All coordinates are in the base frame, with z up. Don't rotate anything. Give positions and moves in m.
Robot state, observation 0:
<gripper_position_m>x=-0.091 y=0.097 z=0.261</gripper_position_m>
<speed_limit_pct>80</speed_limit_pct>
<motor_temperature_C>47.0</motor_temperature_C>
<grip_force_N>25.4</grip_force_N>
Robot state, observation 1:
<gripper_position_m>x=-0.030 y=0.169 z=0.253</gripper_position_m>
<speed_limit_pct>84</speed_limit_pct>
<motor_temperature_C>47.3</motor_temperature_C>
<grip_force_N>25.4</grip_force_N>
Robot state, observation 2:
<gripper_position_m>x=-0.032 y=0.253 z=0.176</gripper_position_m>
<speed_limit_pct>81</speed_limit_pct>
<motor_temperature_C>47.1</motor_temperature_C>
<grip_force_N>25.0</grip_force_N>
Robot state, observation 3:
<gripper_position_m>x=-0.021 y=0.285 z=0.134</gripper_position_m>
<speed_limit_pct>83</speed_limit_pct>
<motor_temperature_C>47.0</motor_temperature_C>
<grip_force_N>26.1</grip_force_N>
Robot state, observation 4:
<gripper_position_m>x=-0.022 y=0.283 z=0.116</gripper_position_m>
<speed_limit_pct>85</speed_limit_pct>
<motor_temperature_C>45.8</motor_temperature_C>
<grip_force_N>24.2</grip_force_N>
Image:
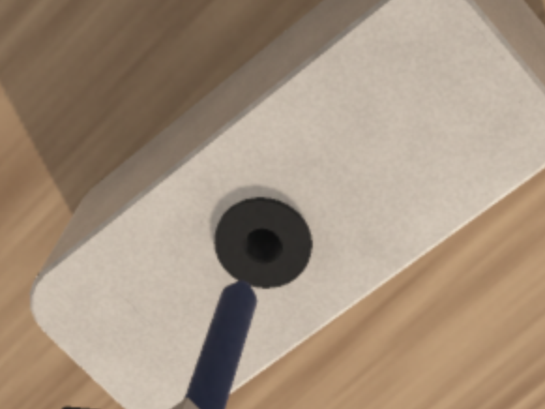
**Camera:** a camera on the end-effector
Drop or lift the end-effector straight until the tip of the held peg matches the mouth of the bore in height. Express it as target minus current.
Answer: x=0.000 y=0.000 z=-0.027
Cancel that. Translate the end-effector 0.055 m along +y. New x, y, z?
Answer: x=-0.022 y=0.338 z=0.116
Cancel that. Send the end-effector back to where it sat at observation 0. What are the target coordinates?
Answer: x=-0.091 y=0.097 z=0.261
